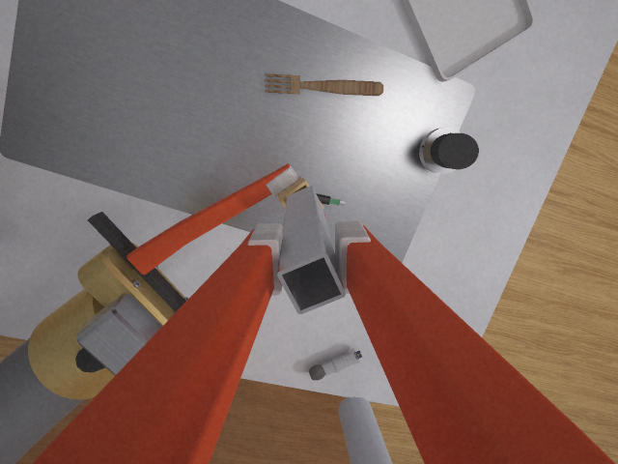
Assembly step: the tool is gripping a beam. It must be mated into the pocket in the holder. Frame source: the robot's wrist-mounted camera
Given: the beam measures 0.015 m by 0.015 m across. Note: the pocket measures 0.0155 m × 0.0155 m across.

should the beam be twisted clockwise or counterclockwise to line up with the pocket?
counterclockwise
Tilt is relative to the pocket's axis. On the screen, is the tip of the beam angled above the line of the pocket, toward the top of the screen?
Yes
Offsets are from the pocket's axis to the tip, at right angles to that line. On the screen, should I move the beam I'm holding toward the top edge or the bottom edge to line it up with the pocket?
bottom
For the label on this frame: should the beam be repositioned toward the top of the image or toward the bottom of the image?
Bottom
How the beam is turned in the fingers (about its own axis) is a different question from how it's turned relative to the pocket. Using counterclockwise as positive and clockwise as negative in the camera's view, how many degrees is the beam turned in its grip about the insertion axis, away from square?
+23°
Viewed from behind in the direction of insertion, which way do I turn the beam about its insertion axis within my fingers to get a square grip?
Clockwise
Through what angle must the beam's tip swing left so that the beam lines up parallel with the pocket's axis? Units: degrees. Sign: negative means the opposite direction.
5
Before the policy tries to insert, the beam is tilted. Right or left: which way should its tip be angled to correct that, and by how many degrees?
Left, 5 degrees
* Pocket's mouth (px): (301,203)
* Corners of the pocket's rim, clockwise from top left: (282,200), (305,184), (320,207), (298,222)
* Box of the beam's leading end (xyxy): [285, 185, 323, 221]
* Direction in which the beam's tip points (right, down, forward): [-0.02, -0.34, 0.94]
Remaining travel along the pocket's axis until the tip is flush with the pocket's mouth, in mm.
Unclear when looking along the axis: about 0 to 14 mm. A look from the side would help.
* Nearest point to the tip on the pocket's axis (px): (304,207)
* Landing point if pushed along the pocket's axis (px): (302,200)
